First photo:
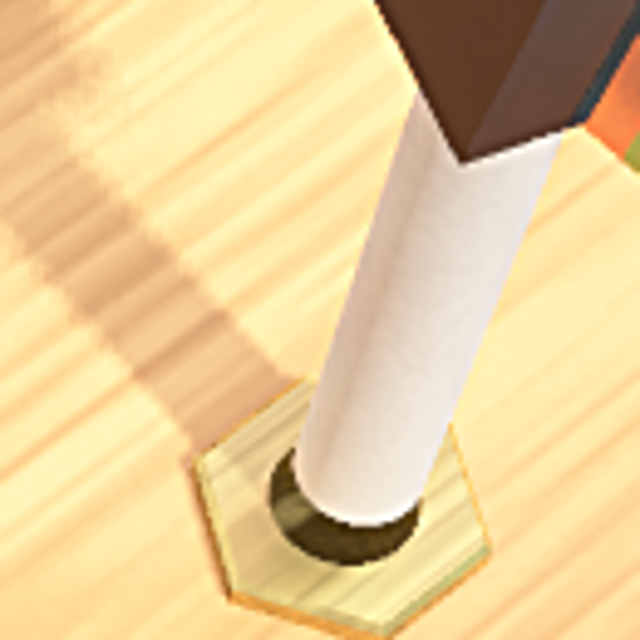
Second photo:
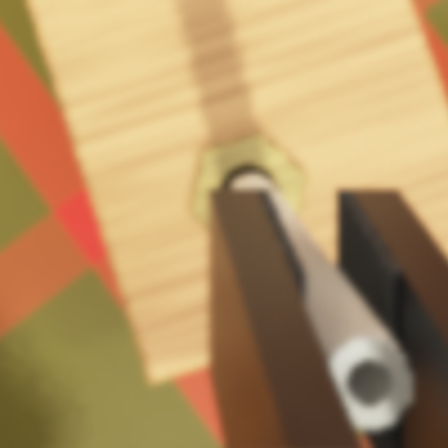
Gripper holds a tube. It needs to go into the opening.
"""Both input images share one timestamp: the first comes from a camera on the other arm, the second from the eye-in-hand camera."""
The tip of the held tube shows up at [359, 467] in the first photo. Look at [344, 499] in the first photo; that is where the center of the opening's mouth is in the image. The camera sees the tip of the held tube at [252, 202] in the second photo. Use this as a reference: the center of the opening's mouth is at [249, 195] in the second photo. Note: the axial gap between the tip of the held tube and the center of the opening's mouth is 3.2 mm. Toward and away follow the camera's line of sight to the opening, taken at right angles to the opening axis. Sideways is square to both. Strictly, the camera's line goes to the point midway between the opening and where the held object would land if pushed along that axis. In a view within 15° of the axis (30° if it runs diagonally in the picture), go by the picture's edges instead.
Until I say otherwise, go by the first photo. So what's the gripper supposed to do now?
It's lined up and straight, so push it straight in.
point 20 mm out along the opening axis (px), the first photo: [432, 256]
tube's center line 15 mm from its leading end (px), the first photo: [426, 284]
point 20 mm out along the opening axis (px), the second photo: [270, 228]
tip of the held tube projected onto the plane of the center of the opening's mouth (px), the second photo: [249, 197]
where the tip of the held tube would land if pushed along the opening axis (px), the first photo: [346, 503]
